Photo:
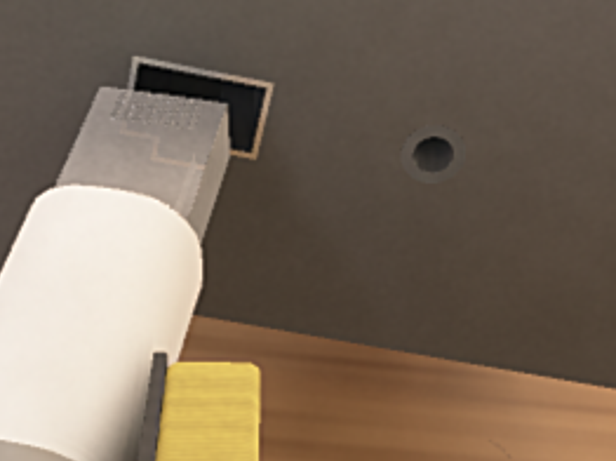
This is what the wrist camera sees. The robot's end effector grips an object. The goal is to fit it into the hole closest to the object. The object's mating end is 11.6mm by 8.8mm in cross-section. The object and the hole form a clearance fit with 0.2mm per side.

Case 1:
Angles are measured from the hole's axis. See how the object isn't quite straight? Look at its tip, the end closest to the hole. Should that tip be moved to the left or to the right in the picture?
Left
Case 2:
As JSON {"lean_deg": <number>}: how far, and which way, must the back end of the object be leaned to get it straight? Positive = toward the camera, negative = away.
{"lean_deg": 19}
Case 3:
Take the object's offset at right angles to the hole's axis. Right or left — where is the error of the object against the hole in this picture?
Left
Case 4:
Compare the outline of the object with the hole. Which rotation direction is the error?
Counterclockwise
